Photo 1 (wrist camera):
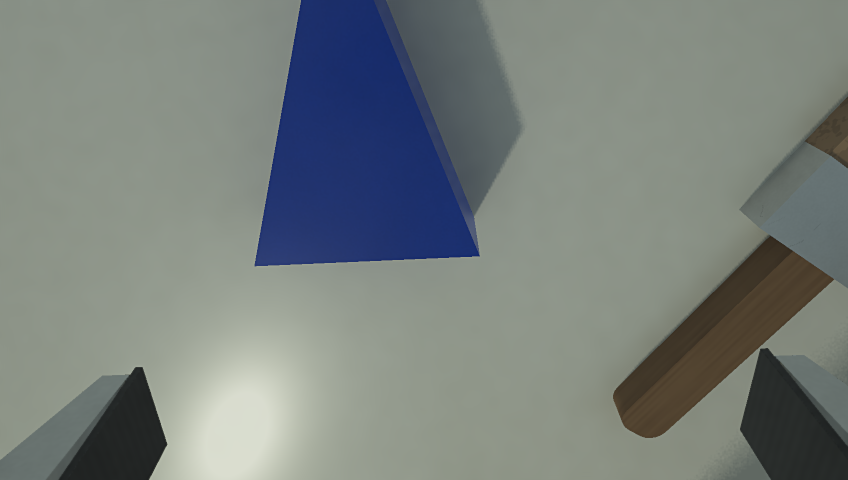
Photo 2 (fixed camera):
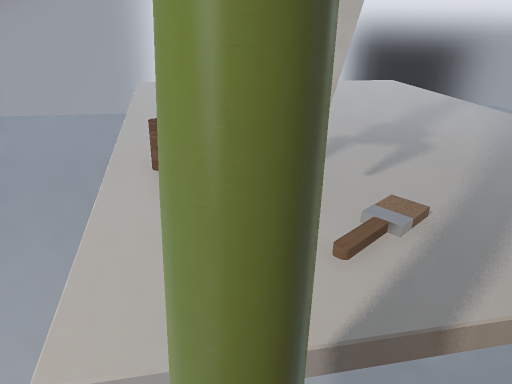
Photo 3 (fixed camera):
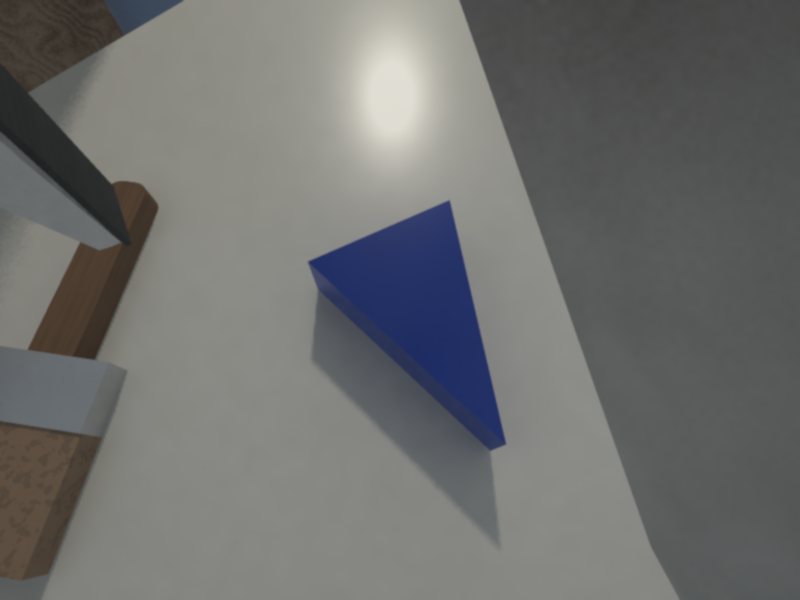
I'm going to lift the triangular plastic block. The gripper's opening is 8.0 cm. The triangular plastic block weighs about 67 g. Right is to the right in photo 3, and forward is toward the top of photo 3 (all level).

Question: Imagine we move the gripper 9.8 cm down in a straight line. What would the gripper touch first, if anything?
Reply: The triangular plastic block
